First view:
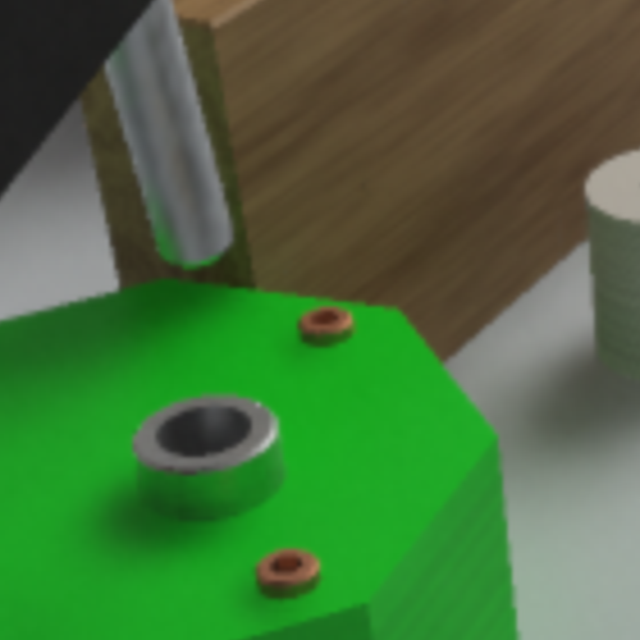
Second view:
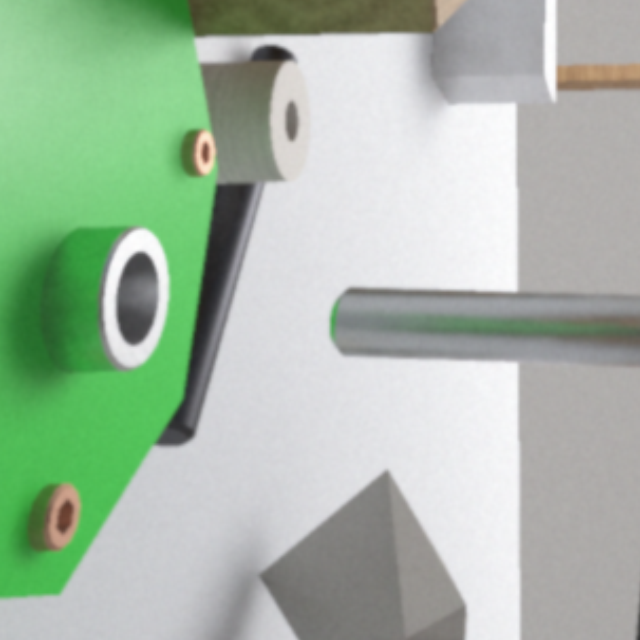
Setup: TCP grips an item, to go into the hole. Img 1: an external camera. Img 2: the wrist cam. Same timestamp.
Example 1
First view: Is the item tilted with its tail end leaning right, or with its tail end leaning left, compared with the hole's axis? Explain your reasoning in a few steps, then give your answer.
Tip at (199, 251)
20 mm back along its center line: (141, 43)
If it were straight, that would be at (159, 30)
The difference has a component of 20.2 px left
At about 12.37 px/mm, that's 20.2 / 12.37 = 1.6 mm
Its tail end leans asin(1.6 / 20) = 5° that way, so its tip points right
Answer: left
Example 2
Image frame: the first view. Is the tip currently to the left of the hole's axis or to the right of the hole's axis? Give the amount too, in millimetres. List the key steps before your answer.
Tip at (199, 251), hole at (204, 430)
Gap along the axis ≈ 18.7 mm
Pushed straight in, it lands at (232, 435)
Its miss has a component of 26.9 px right
Scale that way ≈ 10.95 px/mm
Offset = 26.9 / 10.95 = 2.5 mm
Answer: right, 2.5 mm
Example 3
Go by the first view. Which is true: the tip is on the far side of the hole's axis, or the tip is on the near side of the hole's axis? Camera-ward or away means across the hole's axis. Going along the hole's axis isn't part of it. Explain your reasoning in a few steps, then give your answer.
The first view: tip at (199, 251), hole at (204, 430)
The second view: tip at (338, 321), hole at (138, 297)
Let g be the gap along the axis, d the offset away from the first view's camera, and s the offset to the right in the first view
s ≈ 2.5 mm
In the first view it looks 15.2 mm out along the axis: 0.86 g + 0.5 d = 15.2
In the second view it looks 2.6 mm across the axis (down is positive): -0.92 d + 0.4 s = 2.6
Solving: g = 18.7 mm, d = -1.7 mm
Answer: near side
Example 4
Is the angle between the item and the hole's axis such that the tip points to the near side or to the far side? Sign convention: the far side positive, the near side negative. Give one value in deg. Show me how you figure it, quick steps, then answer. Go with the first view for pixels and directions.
Tip at (199, 251)
20 mm back along its center line: (141, 43)
If it were straight, that would be at (159, 30)
The difference has a component of 8.2 px to the near side
At about 4.61 px/mm, that's 8.2 / 4.61 = 1.8 mm
Its tail end leans asin(1.8 / 20) = 5° that way, so its tip points to the far side
Answer: 5
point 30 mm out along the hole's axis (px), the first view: (146, 126)
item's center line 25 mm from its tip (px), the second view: (595, 329)
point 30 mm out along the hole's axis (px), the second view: (454, 290)
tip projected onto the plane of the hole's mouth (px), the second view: (143, 325)
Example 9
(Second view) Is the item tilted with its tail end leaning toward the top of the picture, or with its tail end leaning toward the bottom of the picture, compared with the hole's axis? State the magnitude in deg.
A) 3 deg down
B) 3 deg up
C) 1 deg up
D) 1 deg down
A
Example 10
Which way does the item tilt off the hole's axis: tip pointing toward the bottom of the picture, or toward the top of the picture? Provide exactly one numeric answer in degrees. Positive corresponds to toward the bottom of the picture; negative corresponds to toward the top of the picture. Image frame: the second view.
-3
